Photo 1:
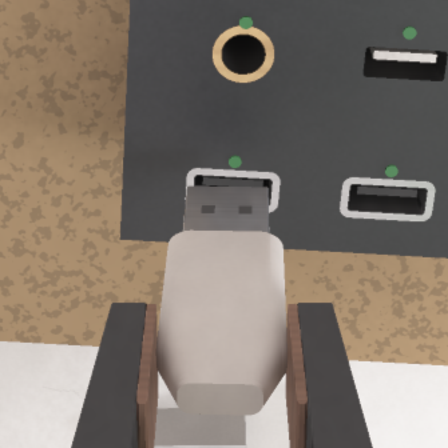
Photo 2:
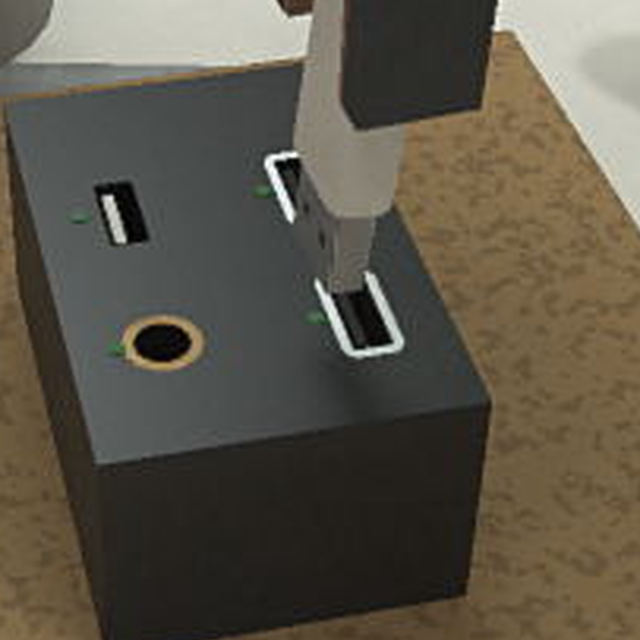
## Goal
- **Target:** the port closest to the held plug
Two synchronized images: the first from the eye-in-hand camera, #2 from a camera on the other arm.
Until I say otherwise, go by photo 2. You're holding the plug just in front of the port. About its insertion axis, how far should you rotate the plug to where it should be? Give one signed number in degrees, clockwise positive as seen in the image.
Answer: +3.8°
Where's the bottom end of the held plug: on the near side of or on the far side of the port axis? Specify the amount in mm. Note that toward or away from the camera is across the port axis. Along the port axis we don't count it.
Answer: 2.6 mm to the near side
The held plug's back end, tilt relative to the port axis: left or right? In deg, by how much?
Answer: 5.1° right
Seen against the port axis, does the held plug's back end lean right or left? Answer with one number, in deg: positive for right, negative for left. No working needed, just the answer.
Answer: 5.1
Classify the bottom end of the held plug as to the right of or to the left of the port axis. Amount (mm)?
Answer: 4.1 mm left
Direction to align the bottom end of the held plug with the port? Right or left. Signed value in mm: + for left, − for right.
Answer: -4.1
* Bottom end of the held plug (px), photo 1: x=227, y=198
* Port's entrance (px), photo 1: x=232, y=190
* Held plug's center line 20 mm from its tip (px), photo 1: x=224, y=292
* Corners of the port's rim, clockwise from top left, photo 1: x=194, y=174, x=272, y=178, x=270, y=206, x=192, y=201
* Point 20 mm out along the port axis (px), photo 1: x=234, y=266
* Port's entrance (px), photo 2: x=359, y=313
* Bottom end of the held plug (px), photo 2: x=326, y=259
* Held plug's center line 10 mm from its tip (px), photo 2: x=338, y=190
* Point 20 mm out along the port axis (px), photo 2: x=368, y=178
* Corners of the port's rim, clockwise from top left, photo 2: x=324, y=282, x=364, y=276, x=395, y=344, x=353, y=351
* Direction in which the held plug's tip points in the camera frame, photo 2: [-0.07, 0.76, 0.64]
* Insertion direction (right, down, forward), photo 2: [0.02, 0.77, 0.64]
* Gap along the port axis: 10.1 mm
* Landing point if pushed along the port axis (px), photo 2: x=322, y=325
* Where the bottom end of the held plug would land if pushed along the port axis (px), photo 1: x=227, y=163
